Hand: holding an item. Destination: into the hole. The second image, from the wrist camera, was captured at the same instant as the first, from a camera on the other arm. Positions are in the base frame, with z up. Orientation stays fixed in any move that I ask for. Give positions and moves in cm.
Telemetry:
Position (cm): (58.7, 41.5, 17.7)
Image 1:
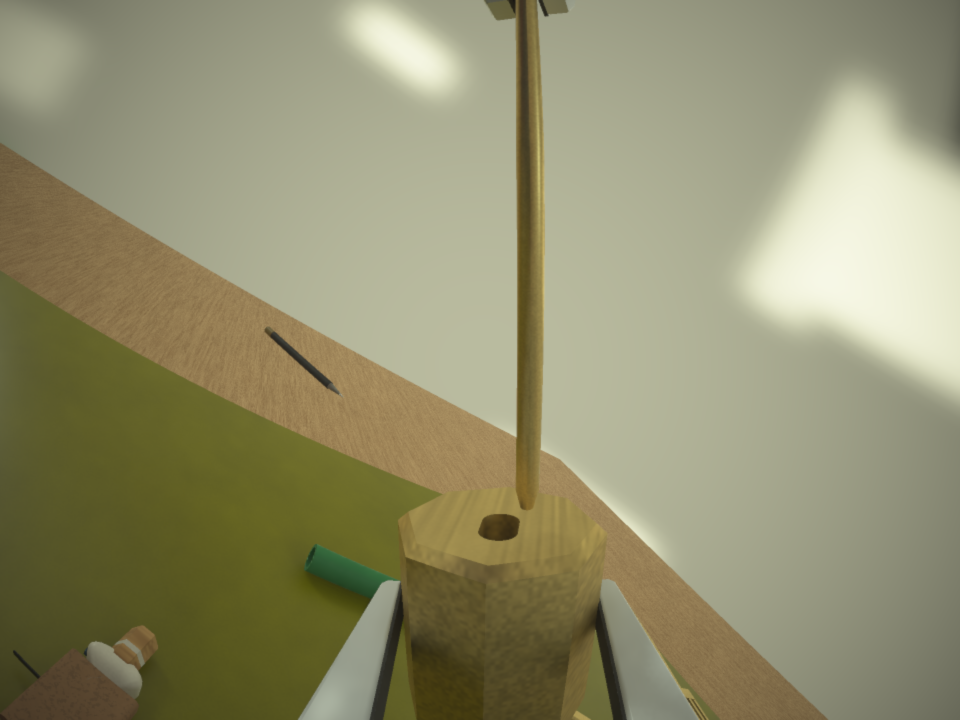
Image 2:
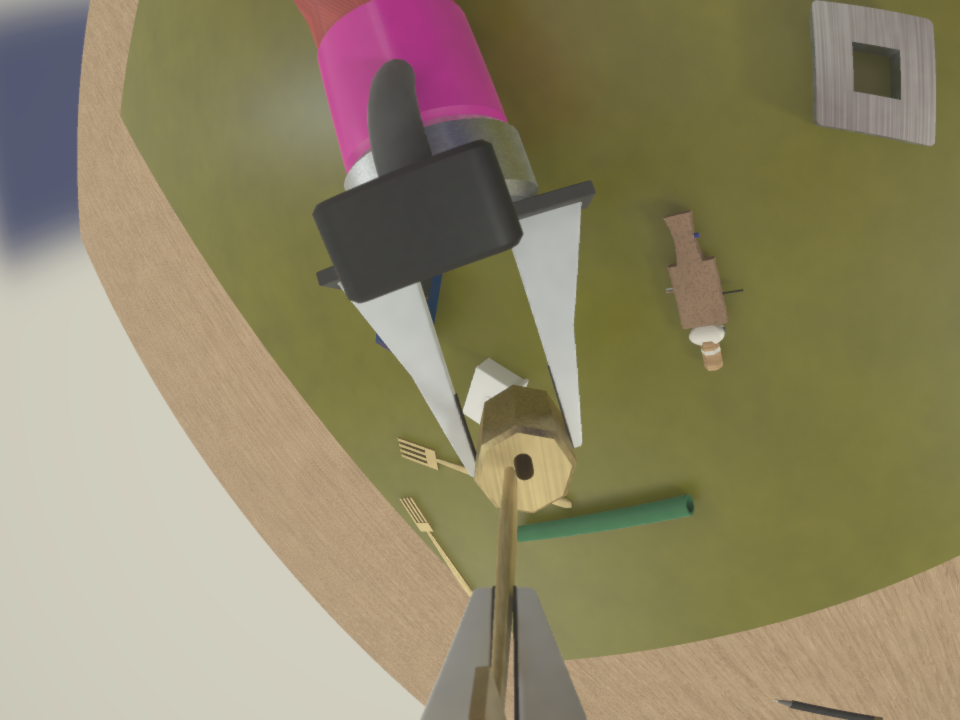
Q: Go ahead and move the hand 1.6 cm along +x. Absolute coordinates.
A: (60.3, 41.5, 17.7)
